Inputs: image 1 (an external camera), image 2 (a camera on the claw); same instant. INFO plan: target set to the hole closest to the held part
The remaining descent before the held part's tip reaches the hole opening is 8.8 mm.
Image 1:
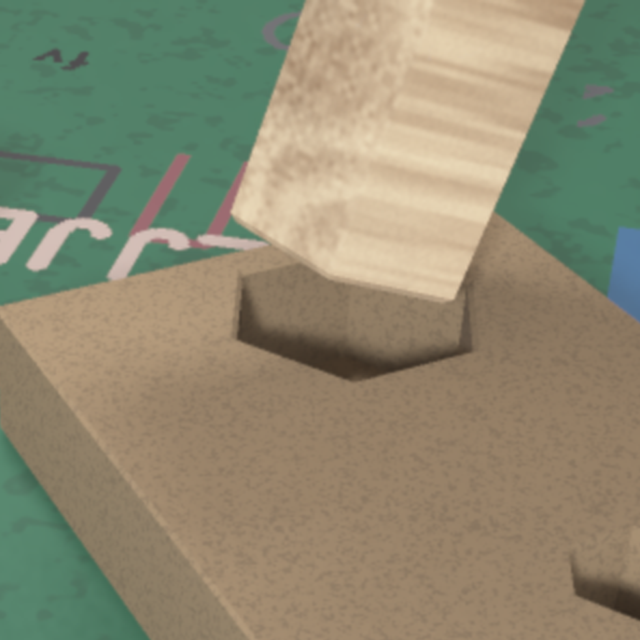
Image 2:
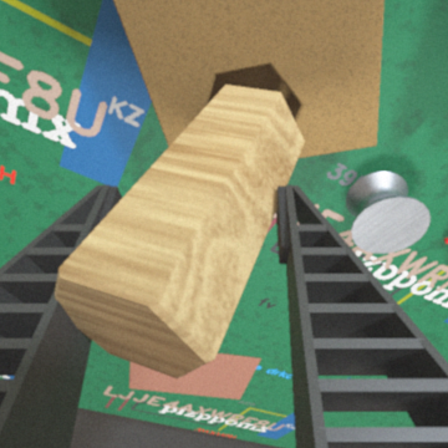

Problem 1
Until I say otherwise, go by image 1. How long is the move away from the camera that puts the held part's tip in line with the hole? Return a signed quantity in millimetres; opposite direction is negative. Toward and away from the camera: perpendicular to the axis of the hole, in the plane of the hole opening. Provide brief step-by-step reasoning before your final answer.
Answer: Image 1: tip at (348, 245), hole at (354, 308)
Image 2: tip at (253, 131), hole at (251, 114)
Let g be the gap along the axis, d the offset away from image 1's camera, and s the offset to the right in image 1
s ≈ -1.7 mm
In image 1 it looks 8.4 mm out along the axis: 0.87 g + 0.5 d = 8.4
In image 2 it looks 5.6 mm out along the axis: 0.41 g + 0.84 d - 0.35 s = 5.6
Solving: g = 8.7 mm, d = 1.7 mm
Answer: -1.7
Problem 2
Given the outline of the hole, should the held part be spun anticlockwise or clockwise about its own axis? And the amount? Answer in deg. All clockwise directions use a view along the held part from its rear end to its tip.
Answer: 11° anticlockwise
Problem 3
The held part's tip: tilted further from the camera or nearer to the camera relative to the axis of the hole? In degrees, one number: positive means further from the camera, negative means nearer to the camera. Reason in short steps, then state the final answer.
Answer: If it were straight, the held part would be seen about 62° from end-on
It's seen about 74° from end-on
Its rear end leans 74 - 62 = 12° further from the camera, so its tip points nearer to the camera
Answer: -12
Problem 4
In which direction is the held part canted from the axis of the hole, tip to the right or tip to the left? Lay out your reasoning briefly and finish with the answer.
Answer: Tip at (348, 245)
30 mm back along its center line: (432, 32)
If it were straight, that would be at (367, 33)
The difference has a component of 65.3 px to the right
At about 7.85 px/mm, that's 65.3 / 7.85 = 8.3 mm
Its rear end leans asin(8.3 / 30) = 16° that way, so its tip points to the left
Answer: Left
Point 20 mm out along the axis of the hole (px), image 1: (367, 176)
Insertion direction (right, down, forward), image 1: [0.02, 0.75, 0.66]
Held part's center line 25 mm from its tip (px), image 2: (228, 172)
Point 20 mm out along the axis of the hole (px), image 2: (251, 140)
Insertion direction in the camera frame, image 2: [0.00, -0.64, 0.77]
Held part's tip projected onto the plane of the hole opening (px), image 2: (253, 120)
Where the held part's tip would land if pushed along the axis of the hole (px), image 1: (343, 301)
